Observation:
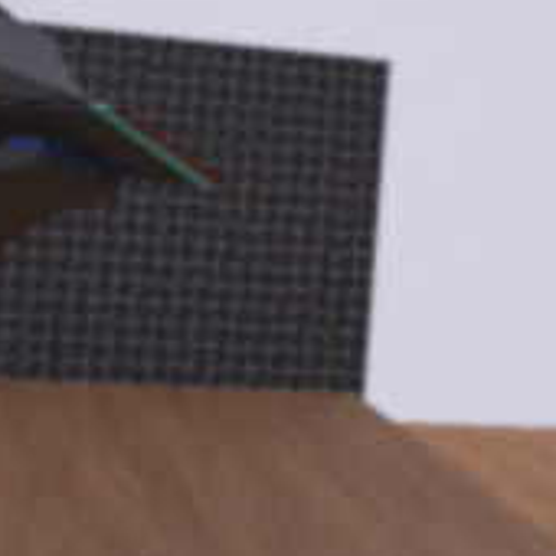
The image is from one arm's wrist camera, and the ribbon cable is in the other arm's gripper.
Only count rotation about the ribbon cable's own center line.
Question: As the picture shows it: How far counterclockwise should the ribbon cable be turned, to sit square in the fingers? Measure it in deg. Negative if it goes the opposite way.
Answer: 16
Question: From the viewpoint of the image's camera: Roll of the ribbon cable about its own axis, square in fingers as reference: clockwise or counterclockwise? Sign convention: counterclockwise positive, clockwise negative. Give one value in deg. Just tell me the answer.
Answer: -16
